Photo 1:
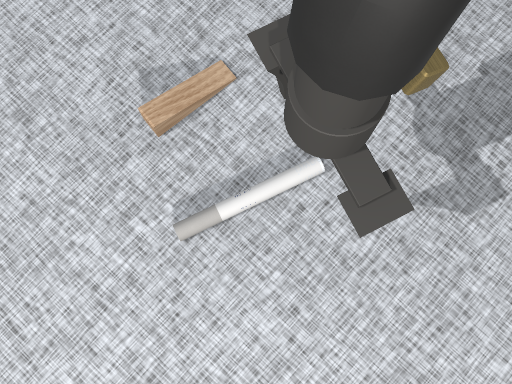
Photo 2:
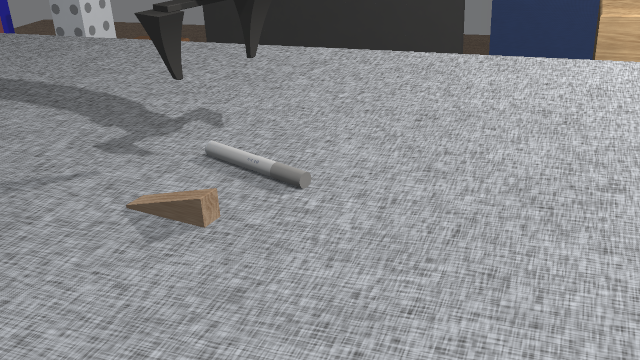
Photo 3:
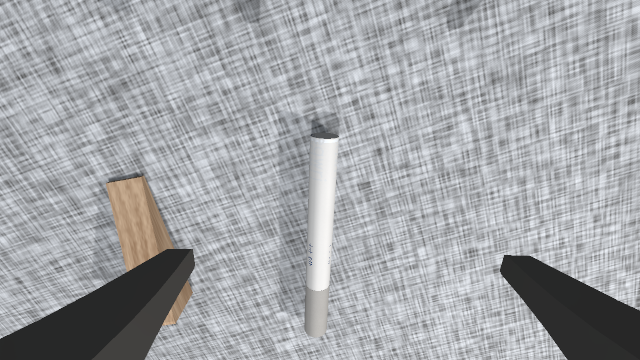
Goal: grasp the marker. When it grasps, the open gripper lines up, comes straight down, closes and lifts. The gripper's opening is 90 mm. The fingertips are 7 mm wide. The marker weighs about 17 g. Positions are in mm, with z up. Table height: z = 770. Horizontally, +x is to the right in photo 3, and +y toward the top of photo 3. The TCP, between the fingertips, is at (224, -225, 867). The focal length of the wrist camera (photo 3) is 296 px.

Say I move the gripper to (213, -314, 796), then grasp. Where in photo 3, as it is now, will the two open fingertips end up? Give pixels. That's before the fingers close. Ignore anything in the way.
(242, 309) and (386, 312)

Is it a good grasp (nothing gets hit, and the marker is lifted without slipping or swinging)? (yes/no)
no
